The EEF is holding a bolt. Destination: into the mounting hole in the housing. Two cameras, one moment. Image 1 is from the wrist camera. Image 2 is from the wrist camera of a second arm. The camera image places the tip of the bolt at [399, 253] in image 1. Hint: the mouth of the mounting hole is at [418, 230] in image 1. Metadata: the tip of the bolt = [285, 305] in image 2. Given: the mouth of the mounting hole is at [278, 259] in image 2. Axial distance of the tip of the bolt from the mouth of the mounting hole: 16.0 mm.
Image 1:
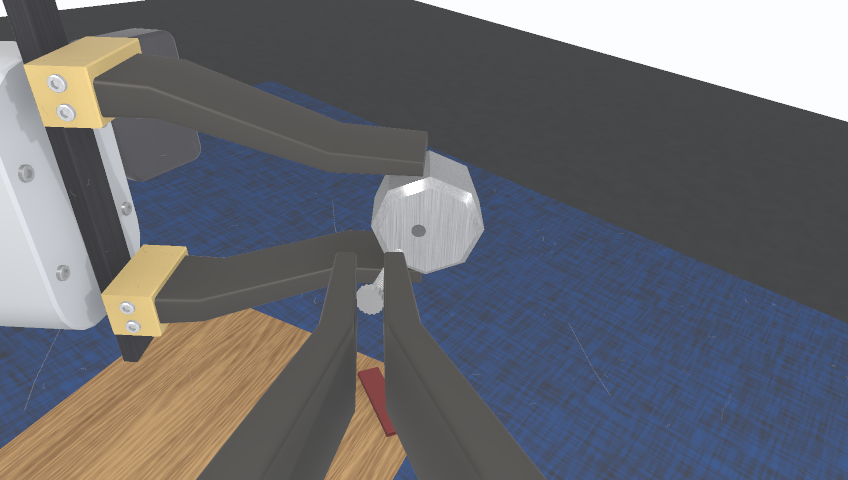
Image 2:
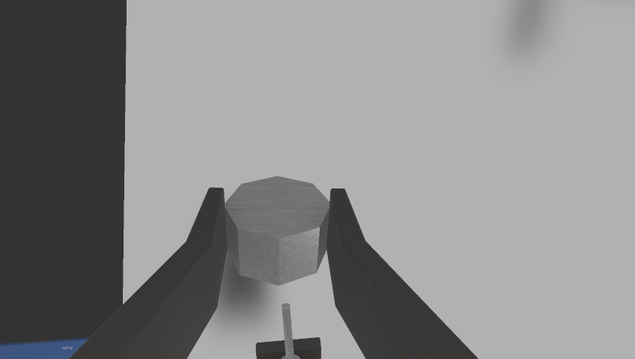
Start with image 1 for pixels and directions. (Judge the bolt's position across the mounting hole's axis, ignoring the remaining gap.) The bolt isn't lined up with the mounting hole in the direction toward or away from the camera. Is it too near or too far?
Too near
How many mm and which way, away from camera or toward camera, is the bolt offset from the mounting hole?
2.6 mm toward the camera.
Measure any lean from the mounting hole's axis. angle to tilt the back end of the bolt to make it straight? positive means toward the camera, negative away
-4.8°
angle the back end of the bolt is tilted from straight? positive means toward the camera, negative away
+4.8°
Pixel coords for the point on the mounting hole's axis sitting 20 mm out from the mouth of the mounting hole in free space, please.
[418, 269]
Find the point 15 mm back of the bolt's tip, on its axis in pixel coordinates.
[381, 280]
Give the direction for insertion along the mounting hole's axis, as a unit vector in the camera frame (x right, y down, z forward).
[-0.01, -0.53, 0.85]
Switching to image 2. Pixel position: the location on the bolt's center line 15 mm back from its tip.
[288, 342]
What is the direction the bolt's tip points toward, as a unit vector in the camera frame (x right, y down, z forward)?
[-0.05, -0.95, -0.30]
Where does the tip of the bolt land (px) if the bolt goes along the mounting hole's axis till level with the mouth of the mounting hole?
[286, 270]
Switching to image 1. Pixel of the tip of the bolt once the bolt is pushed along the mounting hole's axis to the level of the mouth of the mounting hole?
[400, 223]
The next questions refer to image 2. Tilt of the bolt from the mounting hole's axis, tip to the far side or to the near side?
Far side
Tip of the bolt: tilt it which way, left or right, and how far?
5.1° to the right
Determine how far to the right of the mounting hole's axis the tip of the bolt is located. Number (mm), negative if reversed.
2.7
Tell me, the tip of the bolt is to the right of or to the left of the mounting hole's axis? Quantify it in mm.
Right, 2.7 mm
